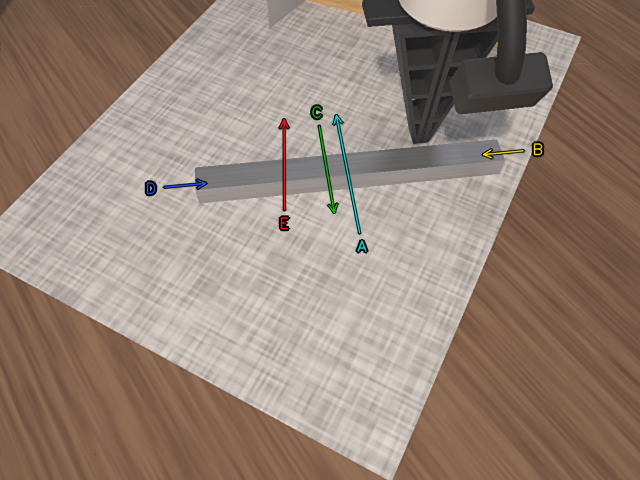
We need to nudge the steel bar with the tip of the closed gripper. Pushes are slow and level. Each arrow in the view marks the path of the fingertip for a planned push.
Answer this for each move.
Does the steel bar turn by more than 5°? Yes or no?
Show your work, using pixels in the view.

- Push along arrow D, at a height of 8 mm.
Center of mass: (350, 170)
Path: (164, 187) to (205, 183)
Looking along the push, its line passes 2 mm left of the center of mass.
That leaves almost no lever to turn it.
Answer: No
